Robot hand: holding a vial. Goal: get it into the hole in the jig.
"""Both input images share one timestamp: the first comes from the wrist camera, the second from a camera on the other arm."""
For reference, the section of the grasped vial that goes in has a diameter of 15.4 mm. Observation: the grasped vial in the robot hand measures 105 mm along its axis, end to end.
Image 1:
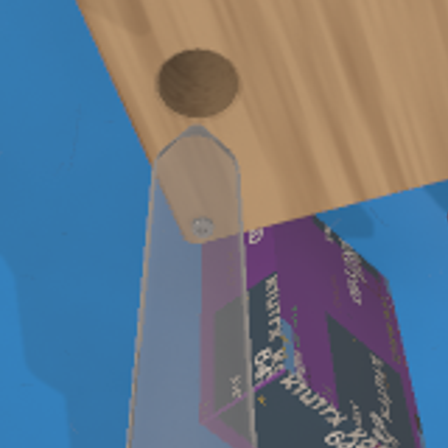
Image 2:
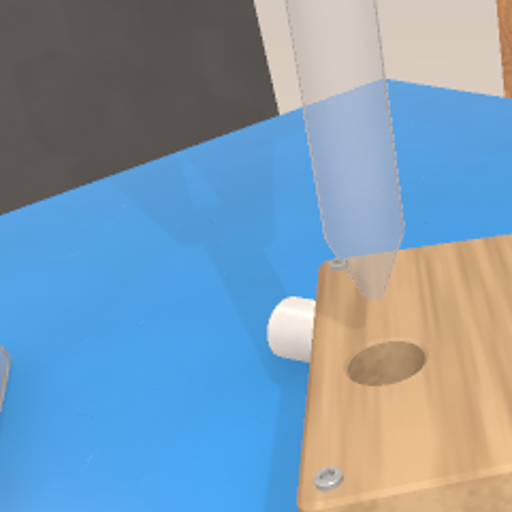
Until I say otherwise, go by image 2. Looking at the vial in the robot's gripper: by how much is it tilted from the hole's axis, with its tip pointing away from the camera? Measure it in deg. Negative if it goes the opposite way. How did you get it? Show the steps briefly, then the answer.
Tip at [374, 295]
50 mm back along its center line: [337, 46]
If it were straight, that would be at [328, 51]
The difference has a component of 4.2 px away from the camera
At about 1.27 px/mm, that's 4.2 / 1.27 = 3.3 mm
Its tail end leans asin(3.3 / 50) = 4° that way, so its tip points towards the camera
Answer: -4
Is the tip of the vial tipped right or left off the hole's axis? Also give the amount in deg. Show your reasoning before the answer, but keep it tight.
Tip at [374, 295]
50 mm back along its center line: [337, 46]
If it were straight, that would be at [328, 51]
The difference has a component of 10.4 px right
At about 5.83 px/mm, that's 10.4 / 5.83 = 1.8 mm
Its tail end leans asin(1.8 / 50) = 2° that way, so its tip points left
Answer: 2° left
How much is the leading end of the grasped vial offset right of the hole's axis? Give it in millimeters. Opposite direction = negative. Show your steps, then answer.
Tip at [374, 295], hole at [386, 360]
Gap along the axis ≈ 16.1 mm
Pushed straight in, it lands at [386, 360]
Its miss has a component of 0.0 px left
Scale that way ≈ 4.82 px/mm
Offset = 0.0 / 4.82 = 0.0 mm
Answer: 0.0
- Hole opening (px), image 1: [197, 86]
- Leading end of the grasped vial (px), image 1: [196, 132]
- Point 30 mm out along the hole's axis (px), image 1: [195, 179]
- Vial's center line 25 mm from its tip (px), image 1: [195, 212]
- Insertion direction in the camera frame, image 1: [0.02, -0.44, 0.90]
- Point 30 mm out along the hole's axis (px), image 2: [362, 235]
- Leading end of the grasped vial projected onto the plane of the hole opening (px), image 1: [197, 86]
